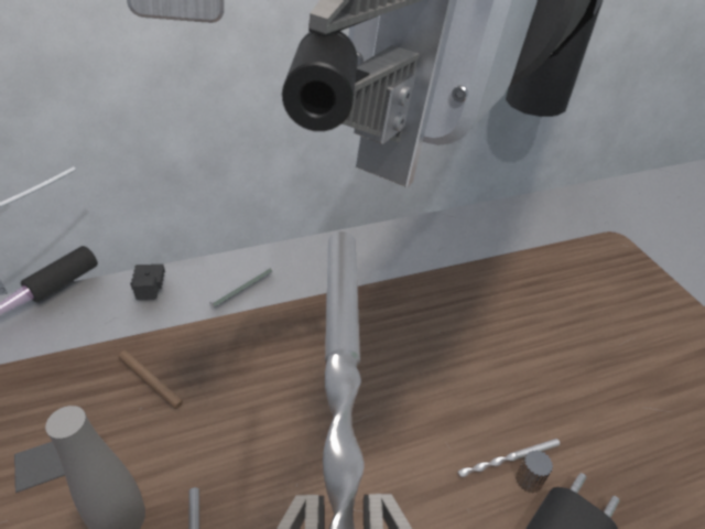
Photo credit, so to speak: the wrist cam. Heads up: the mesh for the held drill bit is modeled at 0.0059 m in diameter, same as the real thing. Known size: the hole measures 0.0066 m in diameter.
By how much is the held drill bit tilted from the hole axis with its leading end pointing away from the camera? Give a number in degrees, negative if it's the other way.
-0.8
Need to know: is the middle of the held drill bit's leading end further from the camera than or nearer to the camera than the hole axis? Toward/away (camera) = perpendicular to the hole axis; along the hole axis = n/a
Further
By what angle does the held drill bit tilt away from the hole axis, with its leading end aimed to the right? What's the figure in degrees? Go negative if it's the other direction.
-3.8
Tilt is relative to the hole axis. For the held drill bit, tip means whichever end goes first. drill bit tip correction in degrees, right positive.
3.8
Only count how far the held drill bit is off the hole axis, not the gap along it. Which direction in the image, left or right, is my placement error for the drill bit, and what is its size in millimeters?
Right, 9.2 mm
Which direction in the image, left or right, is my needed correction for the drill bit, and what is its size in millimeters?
Left, 9.2 mm
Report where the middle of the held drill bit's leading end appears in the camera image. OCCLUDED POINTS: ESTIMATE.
[341, 240]
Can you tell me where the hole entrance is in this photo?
[317, 99]
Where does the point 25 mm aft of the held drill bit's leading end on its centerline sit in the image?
[342, 326]
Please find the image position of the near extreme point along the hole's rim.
[319, 82]
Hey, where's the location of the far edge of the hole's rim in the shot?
[315, 115]
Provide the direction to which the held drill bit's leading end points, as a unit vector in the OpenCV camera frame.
[-0.02, -0.64, 0.76]
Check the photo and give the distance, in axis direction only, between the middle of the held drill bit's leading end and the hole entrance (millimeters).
7.0
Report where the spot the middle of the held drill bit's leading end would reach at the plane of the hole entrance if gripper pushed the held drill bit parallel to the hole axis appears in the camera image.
[343, 222]
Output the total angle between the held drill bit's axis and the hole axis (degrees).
3.9
